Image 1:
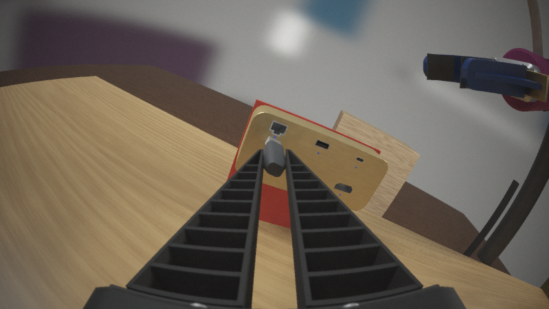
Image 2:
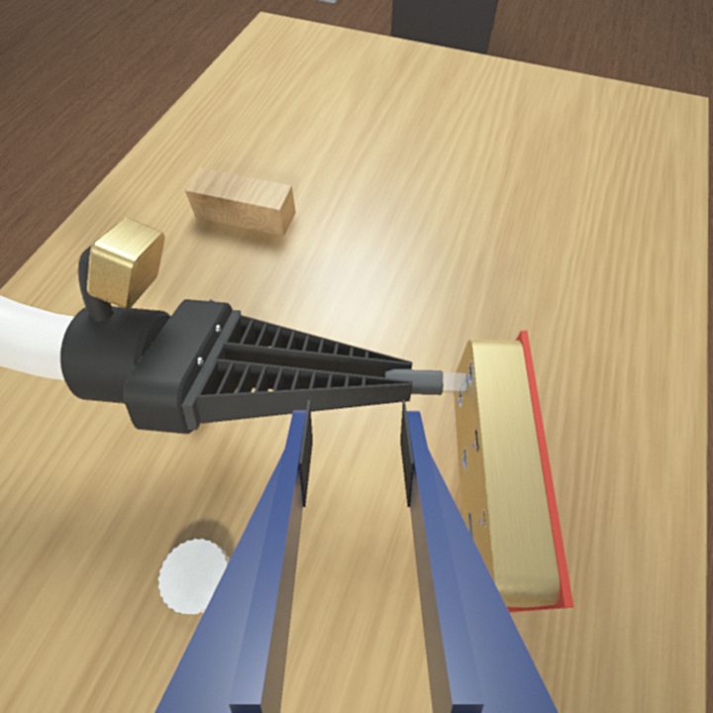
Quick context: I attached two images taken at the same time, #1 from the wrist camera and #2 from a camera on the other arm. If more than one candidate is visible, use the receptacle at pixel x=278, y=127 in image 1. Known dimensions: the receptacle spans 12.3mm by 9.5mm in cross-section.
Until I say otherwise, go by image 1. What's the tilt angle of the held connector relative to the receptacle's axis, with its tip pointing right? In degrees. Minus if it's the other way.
+1

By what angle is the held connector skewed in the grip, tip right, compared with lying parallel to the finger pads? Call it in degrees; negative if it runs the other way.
-2

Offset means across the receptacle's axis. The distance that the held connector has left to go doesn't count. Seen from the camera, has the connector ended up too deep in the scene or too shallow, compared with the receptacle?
Too deep

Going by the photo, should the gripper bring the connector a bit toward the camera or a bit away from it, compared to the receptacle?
A bit toward the camera, 11.5 mm.

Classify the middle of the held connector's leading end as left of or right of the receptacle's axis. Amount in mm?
6.9 mm left

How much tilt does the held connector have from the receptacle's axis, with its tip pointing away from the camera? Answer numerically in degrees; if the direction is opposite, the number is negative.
-1
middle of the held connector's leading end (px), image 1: [273, 142]
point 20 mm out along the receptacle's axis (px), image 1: [280, 135]
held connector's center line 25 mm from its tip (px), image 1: [273, 153]
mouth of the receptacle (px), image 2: [470, 373]
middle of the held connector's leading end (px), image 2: [466, 383]
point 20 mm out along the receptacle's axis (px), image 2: [437, 372]
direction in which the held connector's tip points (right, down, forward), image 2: [1.00, 0.03, -0.05]
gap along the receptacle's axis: 0.3 mm
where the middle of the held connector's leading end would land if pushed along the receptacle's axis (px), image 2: [466, 383]
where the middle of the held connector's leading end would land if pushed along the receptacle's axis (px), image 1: [273, 141]

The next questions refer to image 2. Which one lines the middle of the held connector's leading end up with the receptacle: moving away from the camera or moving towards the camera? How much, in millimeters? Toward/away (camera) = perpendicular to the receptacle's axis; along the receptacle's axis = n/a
11.8 mm towards

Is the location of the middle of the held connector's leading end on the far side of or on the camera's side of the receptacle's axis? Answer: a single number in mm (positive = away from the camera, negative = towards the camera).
+11.8

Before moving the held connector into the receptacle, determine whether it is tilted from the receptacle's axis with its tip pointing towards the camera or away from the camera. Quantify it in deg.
2 degrees towards
